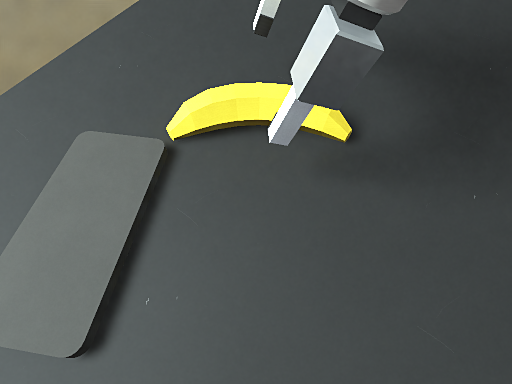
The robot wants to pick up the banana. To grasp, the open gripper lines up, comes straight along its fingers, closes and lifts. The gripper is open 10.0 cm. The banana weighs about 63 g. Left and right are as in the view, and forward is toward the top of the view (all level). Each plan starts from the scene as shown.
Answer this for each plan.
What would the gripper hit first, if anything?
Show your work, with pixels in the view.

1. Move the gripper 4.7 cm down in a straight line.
Path of the gripper's tip: (266, 76) to (264, 126)
Height above the table: 3.8 cm to -0.9 cm
After 3.7 cm, a finger hits the table at (265, 77).
Answer: The table

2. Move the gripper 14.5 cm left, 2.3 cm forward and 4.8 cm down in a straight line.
Path of the gripper's tip: (266, 76) to (98, 107)
Height above the table: 3.8 cm to -1.0 cm
After 9.0 cm, a finger hits the phone at (160, 146).
Answer: The phone
